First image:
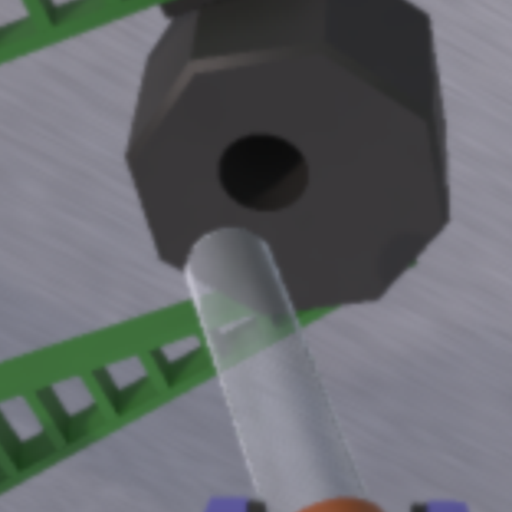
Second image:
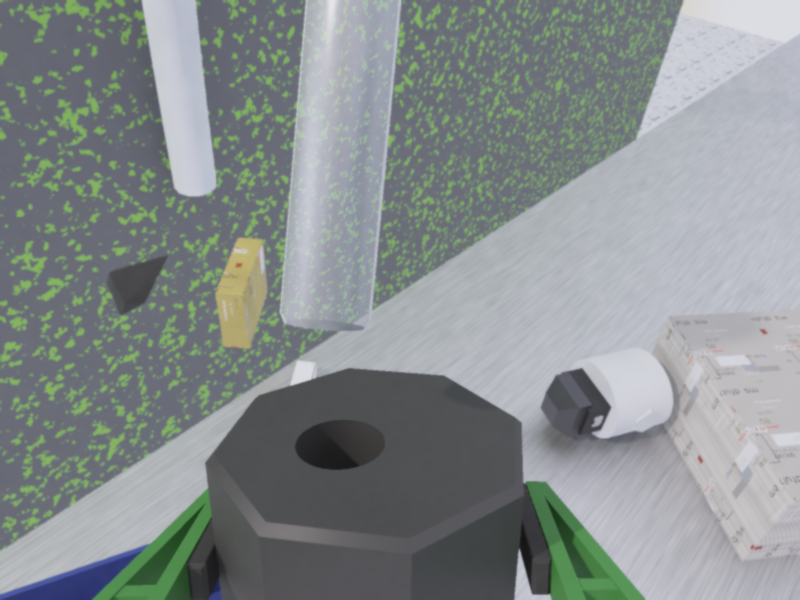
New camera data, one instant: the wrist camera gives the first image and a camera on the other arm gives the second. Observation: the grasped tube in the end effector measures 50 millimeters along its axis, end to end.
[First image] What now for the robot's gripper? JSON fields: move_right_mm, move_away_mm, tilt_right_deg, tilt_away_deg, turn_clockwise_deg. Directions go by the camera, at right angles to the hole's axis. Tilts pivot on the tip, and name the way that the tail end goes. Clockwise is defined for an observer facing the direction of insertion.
{"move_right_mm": 3.0, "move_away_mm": -0.5, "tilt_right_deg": -17, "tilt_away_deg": 3, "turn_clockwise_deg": 0}
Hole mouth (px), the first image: (263, 173)
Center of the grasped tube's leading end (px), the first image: (226, 261)
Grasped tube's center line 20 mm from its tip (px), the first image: (269, 377)
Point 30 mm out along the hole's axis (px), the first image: (246, 337)
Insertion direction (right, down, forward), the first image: [0.01, -0.73, 0.68]
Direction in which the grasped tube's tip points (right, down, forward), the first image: [-0.28, -0.70, 0.65]
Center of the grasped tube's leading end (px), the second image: (324, 324)
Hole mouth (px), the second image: (340, 443)
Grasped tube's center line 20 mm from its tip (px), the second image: (341, 138)
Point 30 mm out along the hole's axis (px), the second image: (332, 199)
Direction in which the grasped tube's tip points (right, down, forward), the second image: [-0.10, 0.99, 0.08]
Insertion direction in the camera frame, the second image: [-0.01, 0.94, 0.35]
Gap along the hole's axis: 16.9 mm
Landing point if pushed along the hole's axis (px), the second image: (330, 456)
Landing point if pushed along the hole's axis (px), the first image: (237, 173)
